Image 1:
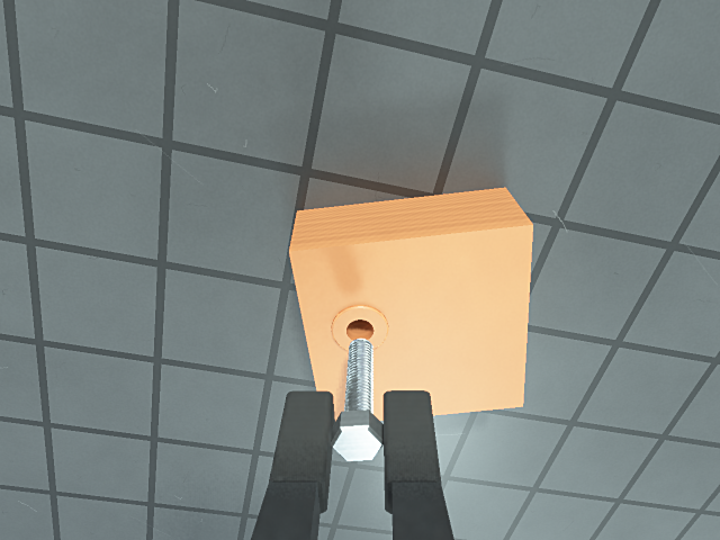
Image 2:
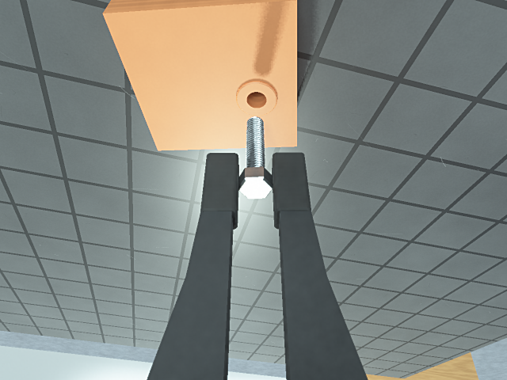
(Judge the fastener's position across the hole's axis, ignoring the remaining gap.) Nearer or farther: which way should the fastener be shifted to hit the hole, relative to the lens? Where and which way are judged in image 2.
Nearer
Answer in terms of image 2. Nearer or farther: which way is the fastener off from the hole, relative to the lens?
Farther
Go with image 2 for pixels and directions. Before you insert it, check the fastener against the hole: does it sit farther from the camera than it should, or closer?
Farther
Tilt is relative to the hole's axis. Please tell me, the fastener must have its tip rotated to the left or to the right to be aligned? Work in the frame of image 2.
To the right.
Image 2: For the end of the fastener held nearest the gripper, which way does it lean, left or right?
right
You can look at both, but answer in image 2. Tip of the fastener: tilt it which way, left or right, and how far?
3° to the right
